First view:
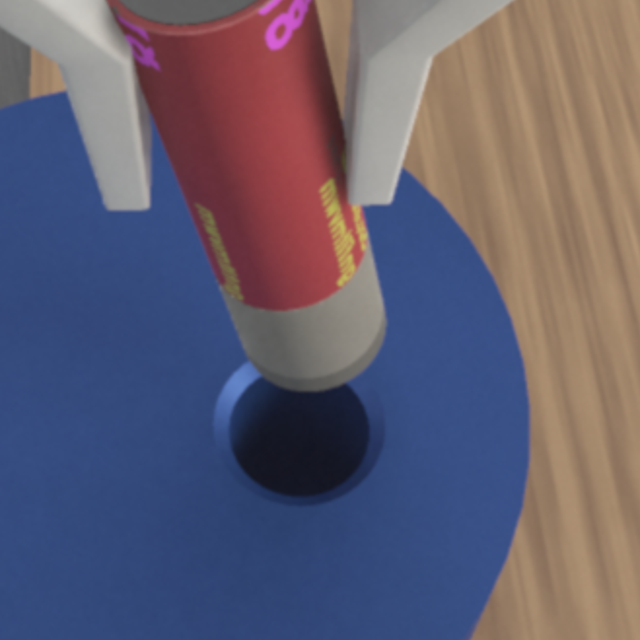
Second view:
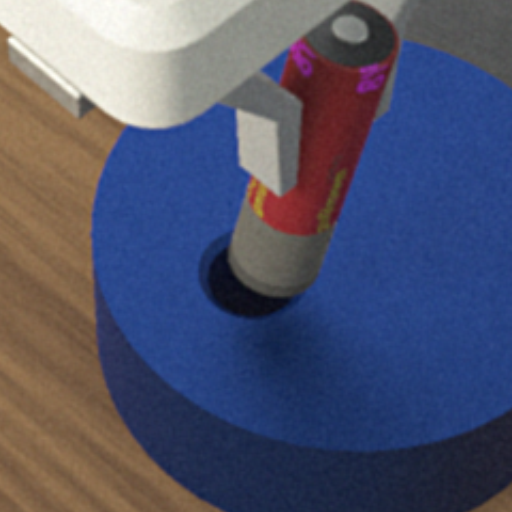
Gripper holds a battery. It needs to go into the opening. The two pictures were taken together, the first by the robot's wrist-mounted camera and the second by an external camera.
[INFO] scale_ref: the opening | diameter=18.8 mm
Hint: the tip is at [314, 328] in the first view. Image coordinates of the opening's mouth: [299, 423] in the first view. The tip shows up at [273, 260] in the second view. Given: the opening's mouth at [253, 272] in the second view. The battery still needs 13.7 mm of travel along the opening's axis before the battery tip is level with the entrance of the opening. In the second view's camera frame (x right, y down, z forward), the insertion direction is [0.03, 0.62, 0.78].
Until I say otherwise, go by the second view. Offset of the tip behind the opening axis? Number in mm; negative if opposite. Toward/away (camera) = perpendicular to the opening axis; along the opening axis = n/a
-6
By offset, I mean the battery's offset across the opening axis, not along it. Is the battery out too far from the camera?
No
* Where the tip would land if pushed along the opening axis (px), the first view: [311, 375]
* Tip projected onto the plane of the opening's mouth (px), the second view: [271, 298]
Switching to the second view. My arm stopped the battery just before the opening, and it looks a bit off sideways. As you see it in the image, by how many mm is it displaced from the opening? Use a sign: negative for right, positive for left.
-4 mm
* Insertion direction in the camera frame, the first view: [0.00, 0.54, 0.84]
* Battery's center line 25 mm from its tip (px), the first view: [279, 214]
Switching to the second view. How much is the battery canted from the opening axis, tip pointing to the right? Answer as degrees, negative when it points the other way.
-9.5
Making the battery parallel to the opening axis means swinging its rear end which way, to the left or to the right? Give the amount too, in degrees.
9.5° left
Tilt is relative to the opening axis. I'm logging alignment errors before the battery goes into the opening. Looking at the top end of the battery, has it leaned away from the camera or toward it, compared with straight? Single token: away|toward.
away
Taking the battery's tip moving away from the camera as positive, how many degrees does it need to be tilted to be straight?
5.5°
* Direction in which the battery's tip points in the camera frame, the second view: [-0.14, 0.68, 0.72]
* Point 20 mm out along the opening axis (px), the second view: [256, 216]
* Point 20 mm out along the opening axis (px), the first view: [302, 355]
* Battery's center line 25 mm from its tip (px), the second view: [300, 179]
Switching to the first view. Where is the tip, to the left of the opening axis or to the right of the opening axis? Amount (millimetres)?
1 mm right
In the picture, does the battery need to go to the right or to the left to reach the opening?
It needs to go to the left.
